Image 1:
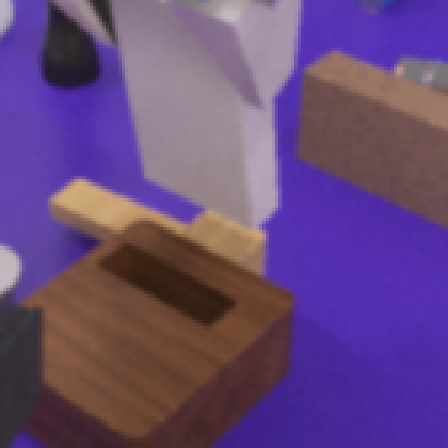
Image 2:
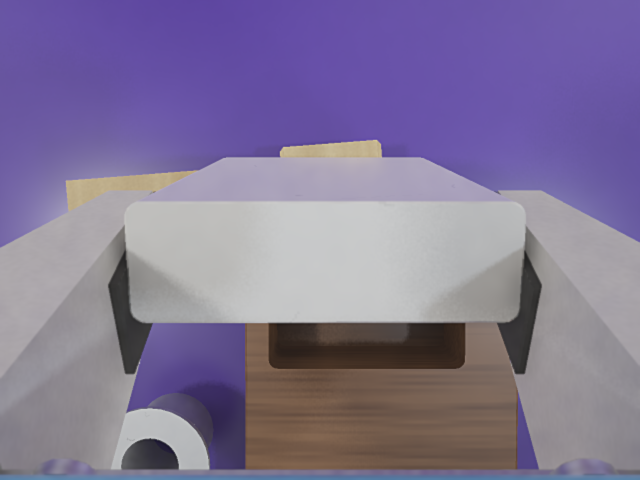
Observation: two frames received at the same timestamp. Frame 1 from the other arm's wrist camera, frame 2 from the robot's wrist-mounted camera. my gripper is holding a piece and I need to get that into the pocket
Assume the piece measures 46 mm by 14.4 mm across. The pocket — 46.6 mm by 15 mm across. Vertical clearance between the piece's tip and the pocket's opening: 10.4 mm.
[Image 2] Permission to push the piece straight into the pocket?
No. Swing the piece's tail end 9.1° up in the image, pivoting on its leading end. Move the piece 10.3 mm right and 34.3 mm down in the image. Then slide it straight in.
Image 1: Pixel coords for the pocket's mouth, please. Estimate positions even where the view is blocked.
(165, 282)
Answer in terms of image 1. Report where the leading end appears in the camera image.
(210, 190)
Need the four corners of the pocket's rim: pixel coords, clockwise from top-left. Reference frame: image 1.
(93, 264), (126, 240), (240, 302), (208, 328)
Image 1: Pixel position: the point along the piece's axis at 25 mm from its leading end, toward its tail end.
(202, 129)
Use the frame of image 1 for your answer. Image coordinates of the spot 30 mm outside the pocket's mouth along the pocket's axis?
(161, 203)
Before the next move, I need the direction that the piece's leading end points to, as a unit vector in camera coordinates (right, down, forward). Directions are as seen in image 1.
[0.11, 0.59, 0.80]
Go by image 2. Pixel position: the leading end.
(323, 190)
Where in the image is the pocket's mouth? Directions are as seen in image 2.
(366, 337)
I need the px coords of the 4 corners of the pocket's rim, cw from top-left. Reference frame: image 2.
(268, 305), (465, 305), (465, 368), (268, 368)
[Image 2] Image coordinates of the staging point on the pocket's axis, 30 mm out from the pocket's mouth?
(376, 364)
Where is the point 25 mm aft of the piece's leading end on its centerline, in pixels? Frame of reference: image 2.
(323, 206)
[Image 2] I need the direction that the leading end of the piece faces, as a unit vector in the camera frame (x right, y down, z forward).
[-0.01, -0.19, 0.98]
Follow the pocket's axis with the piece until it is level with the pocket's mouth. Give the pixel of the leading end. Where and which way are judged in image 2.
(323, 192)
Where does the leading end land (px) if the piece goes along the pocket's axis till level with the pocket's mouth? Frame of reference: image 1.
(210, 216)
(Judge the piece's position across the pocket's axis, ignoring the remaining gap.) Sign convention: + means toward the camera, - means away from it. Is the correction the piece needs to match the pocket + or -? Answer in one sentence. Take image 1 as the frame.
The correction is +.
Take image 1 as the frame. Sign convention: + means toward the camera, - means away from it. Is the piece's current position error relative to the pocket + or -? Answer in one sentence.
The error is -.
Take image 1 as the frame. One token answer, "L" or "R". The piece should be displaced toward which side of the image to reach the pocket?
L
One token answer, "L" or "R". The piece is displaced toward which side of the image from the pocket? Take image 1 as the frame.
R
